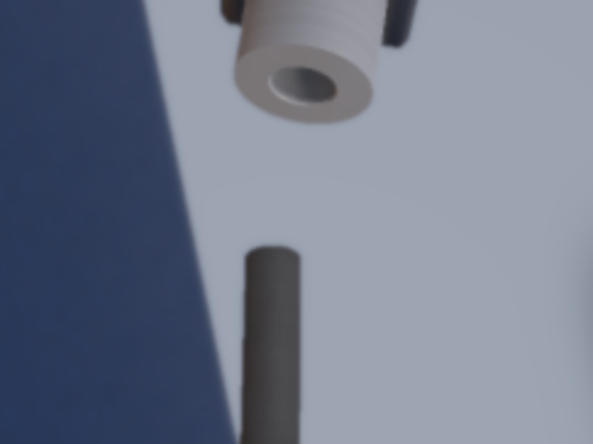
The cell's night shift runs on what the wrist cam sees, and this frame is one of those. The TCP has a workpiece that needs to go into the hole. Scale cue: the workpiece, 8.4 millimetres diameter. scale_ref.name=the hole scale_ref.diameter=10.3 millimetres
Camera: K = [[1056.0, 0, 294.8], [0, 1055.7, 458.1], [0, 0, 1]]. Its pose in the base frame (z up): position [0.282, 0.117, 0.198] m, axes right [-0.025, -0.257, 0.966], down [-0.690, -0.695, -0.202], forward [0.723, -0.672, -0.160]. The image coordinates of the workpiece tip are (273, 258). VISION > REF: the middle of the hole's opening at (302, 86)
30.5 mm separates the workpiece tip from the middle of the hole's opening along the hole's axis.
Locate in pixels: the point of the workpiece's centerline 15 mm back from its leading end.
(271, 353)
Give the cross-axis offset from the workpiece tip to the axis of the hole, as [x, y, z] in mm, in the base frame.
[2.2, -3.1, -0.8]
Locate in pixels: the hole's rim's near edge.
(305, 68)
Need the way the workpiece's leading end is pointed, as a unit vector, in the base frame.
[0.87, 0.47, 0.16]
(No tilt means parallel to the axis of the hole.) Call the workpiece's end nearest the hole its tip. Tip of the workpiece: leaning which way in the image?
Left
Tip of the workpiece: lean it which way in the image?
Right
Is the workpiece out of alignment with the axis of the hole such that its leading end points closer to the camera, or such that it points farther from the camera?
Farther
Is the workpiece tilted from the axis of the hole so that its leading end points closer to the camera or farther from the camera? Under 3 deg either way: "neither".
Farther
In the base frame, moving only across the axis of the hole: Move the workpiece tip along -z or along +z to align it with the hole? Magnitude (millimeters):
1 mm -z
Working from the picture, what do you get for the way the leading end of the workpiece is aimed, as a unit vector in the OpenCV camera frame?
[0.01, -0.96, 0.29]
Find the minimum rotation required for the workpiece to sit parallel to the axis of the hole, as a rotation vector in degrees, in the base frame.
[4, -8, 3]
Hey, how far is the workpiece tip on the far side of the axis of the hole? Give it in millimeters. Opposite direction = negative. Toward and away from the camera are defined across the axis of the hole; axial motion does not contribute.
-4
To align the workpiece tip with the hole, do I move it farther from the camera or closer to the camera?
Farther
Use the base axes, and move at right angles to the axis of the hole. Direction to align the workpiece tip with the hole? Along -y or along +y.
-y
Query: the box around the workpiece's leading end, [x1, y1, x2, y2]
[244, 244, 301, 271]
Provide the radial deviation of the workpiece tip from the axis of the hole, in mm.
4
